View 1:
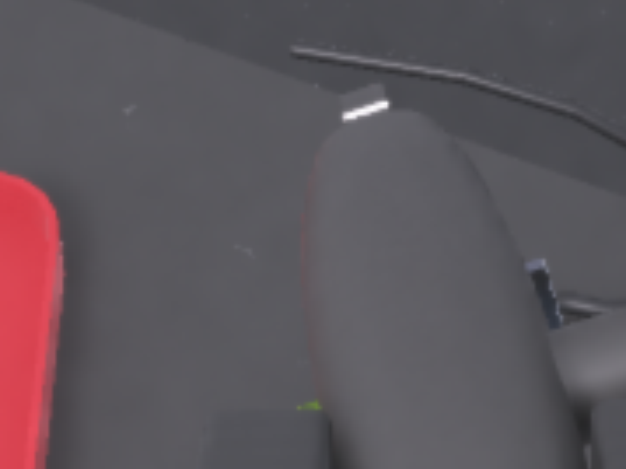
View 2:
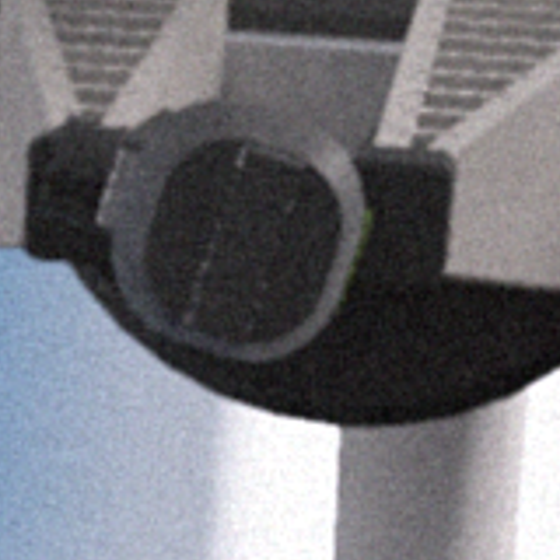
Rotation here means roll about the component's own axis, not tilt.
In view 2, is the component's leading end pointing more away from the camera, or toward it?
toward

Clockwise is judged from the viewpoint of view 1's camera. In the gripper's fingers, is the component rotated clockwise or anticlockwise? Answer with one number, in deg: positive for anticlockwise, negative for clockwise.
14.2

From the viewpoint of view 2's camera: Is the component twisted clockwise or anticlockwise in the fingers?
clockwise
